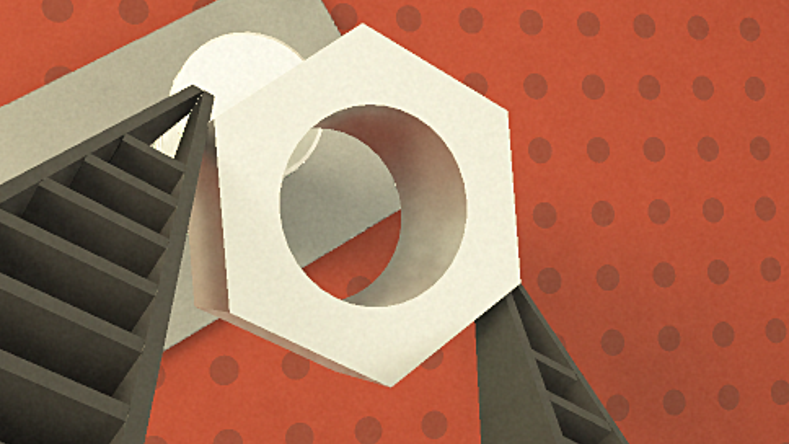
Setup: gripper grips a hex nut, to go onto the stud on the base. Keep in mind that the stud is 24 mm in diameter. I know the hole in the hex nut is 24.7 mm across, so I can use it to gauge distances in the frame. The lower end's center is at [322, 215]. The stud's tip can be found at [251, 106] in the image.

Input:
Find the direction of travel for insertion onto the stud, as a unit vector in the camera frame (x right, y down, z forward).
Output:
[-0.27, 0.08, 0.96]
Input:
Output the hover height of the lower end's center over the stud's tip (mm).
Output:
9.3
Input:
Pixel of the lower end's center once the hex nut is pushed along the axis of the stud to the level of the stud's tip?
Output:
[307, 222]
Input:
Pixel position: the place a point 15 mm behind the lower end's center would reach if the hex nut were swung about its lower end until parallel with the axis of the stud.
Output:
[349, 201]
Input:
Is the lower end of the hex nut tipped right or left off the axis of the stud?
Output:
left
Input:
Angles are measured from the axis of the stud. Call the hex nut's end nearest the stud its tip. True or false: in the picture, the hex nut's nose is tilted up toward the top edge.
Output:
True
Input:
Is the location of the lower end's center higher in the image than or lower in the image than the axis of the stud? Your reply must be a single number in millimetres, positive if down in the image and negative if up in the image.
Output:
17.3
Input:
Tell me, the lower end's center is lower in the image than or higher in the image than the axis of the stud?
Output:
lower
